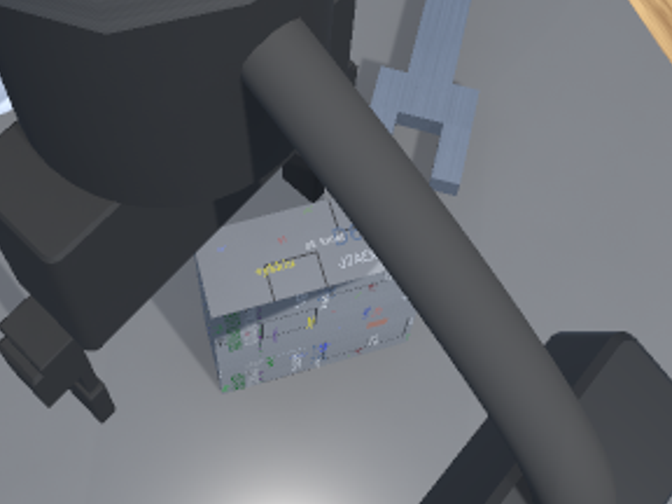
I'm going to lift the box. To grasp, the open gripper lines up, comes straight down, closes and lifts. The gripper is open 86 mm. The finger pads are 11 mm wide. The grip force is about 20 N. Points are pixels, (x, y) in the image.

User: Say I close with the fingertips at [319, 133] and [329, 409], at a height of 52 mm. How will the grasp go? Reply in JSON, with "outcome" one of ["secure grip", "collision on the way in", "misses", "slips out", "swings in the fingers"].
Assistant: {"outcome": "secure grip"}
